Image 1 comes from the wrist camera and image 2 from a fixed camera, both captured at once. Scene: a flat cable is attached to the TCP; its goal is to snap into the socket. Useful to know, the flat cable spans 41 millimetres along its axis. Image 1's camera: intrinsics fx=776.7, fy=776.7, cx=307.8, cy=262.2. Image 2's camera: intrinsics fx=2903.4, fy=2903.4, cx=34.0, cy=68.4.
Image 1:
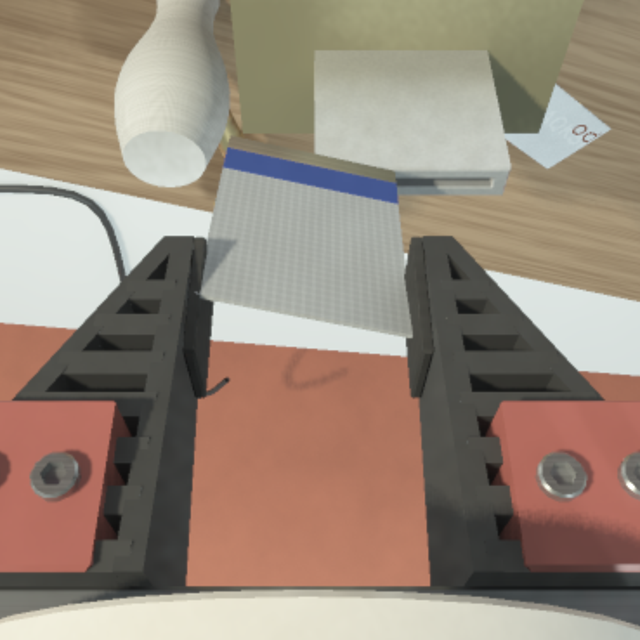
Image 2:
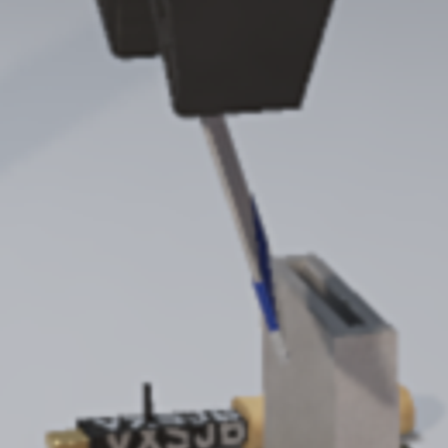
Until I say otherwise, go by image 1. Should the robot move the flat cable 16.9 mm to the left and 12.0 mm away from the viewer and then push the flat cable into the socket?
Not yet. That move goes the wrong way. Tilt the flat cable's back end 17° away from the viewer, pivoting on its leading end. Roll it 13° anticlockwise, as seen from its back end. Shift the flat cable 16.9 mm to the right and 12.0 mm away from the viewer. Then guide it straight in.
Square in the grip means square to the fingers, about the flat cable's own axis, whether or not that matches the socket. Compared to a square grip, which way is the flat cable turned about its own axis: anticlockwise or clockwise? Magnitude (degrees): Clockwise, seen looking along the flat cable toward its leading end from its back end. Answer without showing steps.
Clockwise, 13°
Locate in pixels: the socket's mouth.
(411, 183)
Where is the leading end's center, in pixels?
(312, 156)
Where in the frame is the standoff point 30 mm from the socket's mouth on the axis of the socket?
(425, 325)
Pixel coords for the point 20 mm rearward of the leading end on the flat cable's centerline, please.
(309, 223)
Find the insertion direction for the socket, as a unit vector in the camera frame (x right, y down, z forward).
[0.00, -0.81, 0.58]
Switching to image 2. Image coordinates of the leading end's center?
(278, 315)
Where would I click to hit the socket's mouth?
(325, 291)
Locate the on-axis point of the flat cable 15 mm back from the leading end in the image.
(239, 197)
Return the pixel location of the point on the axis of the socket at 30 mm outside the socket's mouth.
(319, 47)
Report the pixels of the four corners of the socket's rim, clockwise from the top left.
(284, 261), (302, 259), (368, 324), (350, 326)
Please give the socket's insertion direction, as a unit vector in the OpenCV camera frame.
[0.04, 0.98, 0.20]
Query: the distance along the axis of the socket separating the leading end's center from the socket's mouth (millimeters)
3.0 mm
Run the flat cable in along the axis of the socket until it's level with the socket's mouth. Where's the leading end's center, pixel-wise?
(279, 340)
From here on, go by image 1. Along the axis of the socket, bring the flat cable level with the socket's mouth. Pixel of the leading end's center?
(312, 143)
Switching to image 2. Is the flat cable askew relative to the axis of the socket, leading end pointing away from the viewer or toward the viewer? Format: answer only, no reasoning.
Away
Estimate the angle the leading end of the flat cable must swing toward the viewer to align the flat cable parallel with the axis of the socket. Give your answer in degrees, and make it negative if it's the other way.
6
